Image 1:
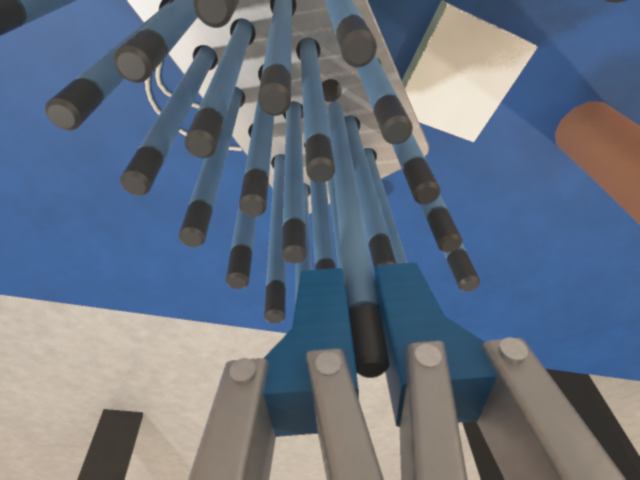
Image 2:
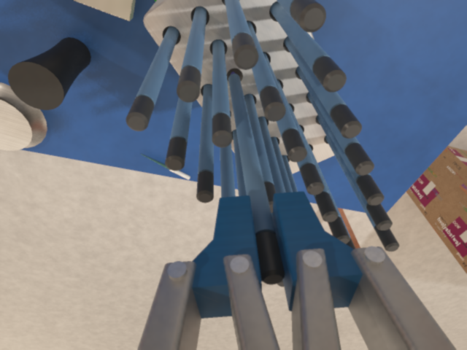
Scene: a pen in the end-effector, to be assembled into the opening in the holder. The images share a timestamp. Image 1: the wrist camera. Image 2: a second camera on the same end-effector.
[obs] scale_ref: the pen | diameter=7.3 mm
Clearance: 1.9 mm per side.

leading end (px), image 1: [333, 99]
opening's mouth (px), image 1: [330, 90]
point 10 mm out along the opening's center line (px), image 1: [331, 98]
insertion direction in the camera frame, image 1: [-0.05, -0.65, 0.76]
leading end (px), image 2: [232, 71]
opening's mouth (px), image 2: [234, 76]
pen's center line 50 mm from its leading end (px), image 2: [239, 108]
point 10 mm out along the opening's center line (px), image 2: [235, 82]
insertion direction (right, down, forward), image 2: [-0.05, -0.64, 0.76]
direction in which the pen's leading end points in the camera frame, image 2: [-0.08, -0.66, 0.75]
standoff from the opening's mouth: 1.3 mm
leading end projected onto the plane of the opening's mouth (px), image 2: [232, 70]
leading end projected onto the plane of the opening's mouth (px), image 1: [333, 98]
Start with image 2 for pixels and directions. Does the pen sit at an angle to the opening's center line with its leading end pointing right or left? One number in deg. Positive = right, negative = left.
-1.4
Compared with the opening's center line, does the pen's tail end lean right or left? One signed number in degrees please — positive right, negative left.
1.4
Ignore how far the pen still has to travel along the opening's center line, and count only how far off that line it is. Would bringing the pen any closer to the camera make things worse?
Yes
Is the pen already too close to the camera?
Yes
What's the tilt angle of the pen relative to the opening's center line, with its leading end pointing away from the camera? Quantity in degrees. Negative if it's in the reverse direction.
-1.5
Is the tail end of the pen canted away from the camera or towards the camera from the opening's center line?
away
